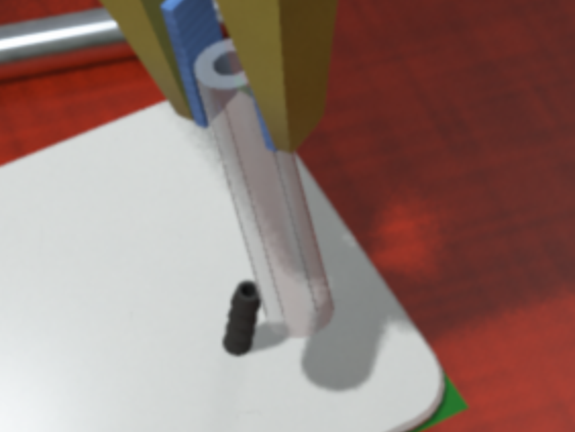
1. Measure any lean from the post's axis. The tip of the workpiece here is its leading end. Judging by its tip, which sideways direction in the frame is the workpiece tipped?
Right

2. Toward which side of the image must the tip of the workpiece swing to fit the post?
Left

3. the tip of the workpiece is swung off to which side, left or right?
right

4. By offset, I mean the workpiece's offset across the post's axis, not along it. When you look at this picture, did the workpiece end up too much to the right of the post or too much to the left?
right

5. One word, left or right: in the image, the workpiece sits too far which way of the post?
right

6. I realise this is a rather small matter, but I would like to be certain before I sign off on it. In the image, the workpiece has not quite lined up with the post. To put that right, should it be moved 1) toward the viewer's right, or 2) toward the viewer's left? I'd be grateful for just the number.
2

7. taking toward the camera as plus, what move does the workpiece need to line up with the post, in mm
-4.4 mm

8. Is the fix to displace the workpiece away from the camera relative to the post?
Yes

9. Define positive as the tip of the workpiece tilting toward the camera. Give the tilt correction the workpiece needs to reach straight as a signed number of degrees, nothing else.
-8

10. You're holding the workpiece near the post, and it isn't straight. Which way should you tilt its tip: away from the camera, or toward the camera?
away

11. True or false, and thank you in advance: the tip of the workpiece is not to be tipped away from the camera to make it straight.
False
